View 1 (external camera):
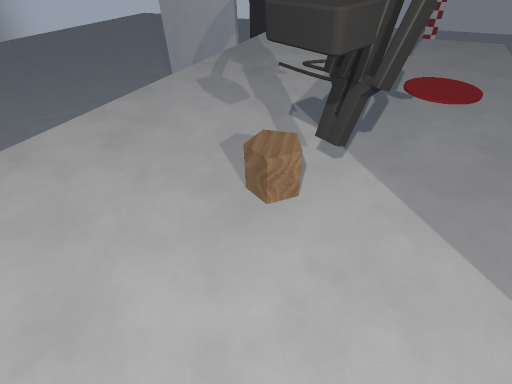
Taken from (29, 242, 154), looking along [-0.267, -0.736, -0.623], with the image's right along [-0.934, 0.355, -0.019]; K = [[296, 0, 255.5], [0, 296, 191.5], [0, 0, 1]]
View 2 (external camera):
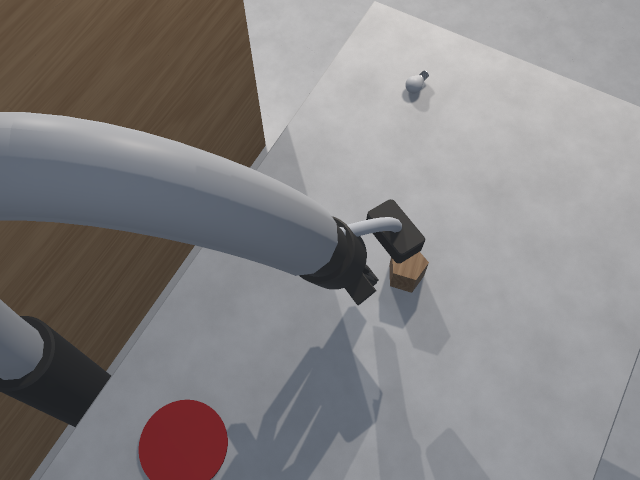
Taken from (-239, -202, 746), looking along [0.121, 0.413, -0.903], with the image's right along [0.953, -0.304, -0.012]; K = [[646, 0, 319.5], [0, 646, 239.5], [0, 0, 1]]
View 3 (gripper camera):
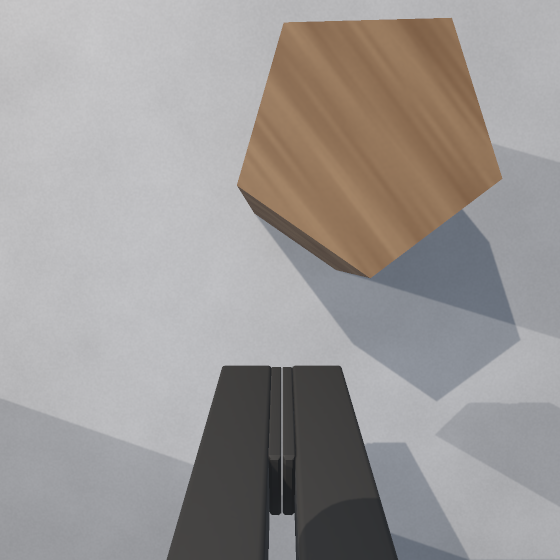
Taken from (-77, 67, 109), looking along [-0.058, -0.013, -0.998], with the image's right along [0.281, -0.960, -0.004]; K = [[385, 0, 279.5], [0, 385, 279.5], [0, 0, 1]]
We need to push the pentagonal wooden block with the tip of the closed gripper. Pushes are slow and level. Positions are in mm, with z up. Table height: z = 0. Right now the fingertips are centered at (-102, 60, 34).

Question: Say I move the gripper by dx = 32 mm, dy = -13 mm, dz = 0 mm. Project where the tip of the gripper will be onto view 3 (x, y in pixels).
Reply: (393, 258)

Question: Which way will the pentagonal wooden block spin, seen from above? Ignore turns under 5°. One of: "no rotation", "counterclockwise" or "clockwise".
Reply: counterclockwise
